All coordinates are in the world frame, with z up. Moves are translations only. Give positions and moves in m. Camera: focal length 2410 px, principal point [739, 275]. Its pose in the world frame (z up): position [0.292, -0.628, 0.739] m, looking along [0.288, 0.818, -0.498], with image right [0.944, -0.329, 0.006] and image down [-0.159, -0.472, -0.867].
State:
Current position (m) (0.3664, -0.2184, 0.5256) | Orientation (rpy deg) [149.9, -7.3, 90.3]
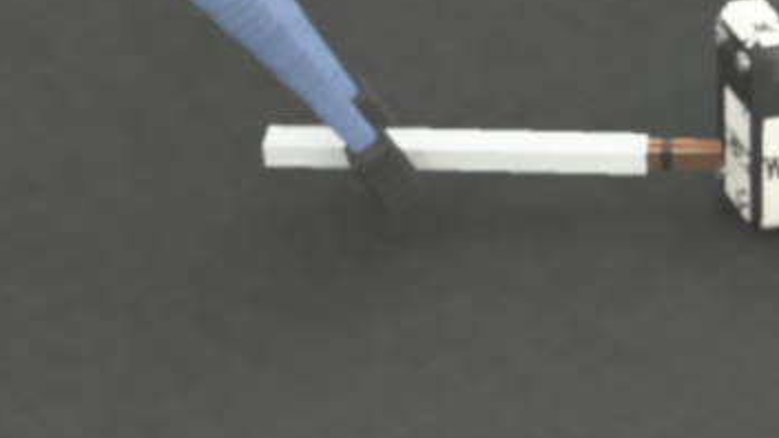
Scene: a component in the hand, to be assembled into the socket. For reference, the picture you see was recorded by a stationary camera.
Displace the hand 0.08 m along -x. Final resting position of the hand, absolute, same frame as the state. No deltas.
(0.2864, -0.2184, 0.5256)
